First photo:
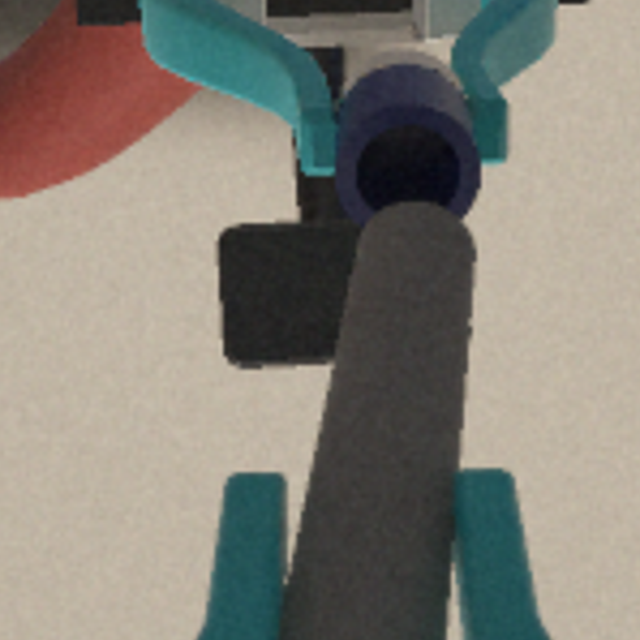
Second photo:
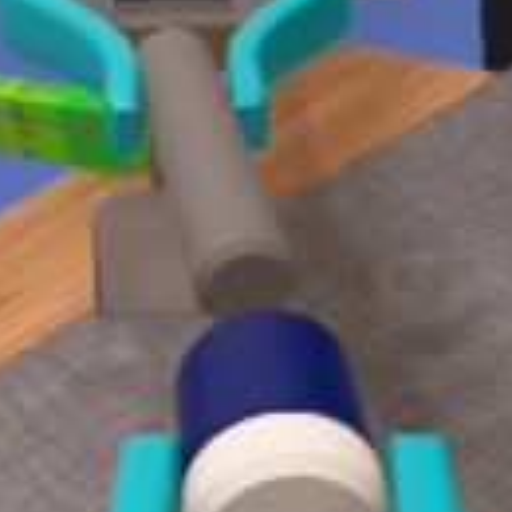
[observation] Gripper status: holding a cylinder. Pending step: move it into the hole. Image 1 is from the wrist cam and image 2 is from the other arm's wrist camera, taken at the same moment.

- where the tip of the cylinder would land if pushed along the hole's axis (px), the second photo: (266, 396)
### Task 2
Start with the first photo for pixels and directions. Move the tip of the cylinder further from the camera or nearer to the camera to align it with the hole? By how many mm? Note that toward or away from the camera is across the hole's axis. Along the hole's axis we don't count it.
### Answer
0.9 mm further
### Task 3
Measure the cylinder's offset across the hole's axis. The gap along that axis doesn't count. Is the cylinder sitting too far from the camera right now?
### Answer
No
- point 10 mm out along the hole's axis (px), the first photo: (411, 208)
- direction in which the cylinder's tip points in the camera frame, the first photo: [0.13, -0.53, 0.84]
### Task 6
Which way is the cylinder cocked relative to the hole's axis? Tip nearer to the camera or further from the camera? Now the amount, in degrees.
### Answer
8° nearer
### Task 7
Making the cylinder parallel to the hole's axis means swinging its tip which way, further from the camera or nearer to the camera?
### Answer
further
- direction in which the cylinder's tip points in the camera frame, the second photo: [0.22, 0.53, -0.82]
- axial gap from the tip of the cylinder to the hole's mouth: 22.2 mm
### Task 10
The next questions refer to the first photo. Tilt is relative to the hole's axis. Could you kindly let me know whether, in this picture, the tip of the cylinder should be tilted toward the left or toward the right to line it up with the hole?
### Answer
The tip should be tilted toward the left.
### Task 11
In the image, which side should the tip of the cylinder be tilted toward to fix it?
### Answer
Left
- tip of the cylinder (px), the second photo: (248, 289)
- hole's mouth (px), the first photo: (408, 175)
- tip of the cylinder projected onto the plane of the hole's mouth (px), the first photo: (409, 167)
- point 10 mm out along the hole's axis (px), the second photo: (255, 336)
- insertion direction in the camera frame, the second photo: [0.10, 0.41, -0.91]
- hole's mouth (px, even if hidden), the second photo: (264, 388)
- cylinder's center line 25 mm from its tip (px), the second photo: (209, 175)
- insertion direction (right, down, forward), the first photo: [0.01, -0.40, 0.92]
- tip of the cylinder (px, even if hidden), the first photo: (417, 245)
